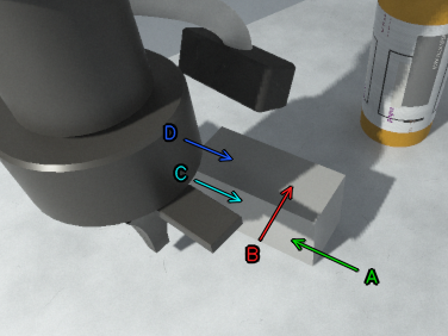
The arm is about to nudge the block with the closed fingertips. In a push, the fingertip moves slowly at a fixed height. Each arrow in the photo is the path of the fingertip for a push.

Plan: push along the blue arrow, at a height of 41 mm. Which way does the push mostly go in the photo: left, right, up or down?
right

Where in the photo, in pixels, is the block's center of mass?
(266, 195)

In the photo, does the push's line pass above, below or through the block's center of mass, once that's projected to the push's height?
Through it

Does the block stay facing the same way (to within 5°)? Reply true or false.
true
